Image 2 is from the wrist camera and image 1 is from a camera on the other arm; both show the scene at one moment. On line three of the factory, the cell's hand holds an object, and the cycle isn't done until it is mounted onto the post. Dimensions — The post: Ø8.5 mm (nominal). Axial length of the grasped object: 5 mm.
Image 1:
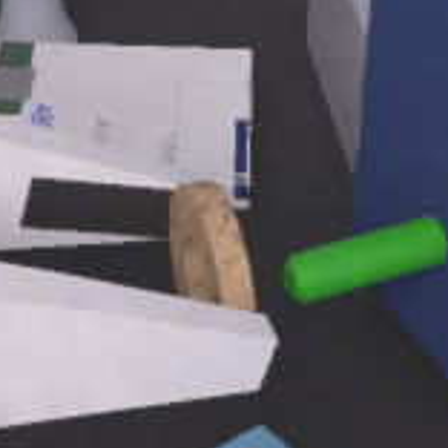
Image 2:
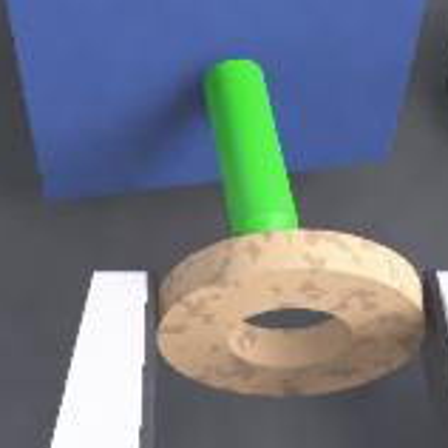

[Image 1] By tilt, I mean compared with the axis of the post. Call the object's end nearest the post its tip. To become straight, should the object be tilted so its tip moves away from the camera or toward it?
It should be tilted so its tip moves away from the camera.

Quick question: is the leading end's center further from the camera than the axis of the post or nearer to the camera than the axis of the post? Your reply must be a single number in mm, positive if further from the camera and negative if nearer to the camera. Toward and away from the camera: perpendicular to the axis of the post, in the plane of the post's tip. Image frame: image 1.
-3.2

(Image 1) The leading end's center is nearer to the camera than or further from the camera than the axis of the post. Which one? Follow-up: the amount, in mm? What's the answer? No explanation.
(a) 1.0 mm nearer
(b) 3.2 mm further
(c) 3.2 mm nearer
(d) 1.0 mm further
c
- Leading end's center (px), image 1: (227, 277)
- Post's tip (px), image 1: (290, 281)
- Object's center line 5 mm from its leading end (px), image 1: (197, 282)
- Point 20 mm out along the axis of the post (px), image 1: (181, 313)
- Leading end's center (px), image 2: (288, 300)
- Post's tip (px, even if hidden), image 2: (268, 242)
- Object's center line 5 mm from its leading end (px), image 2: (290, 337)
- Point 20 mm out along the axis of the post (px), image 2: (298, 379)
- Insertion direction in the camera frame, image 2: [-0.15, -0.85, 0.51]
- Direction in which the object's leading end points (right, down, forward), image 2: [0.00, -0.86, 0.51]
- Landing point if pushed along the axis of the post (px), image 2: (270, 221)
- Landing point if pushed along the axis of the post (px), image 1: (291, 258)
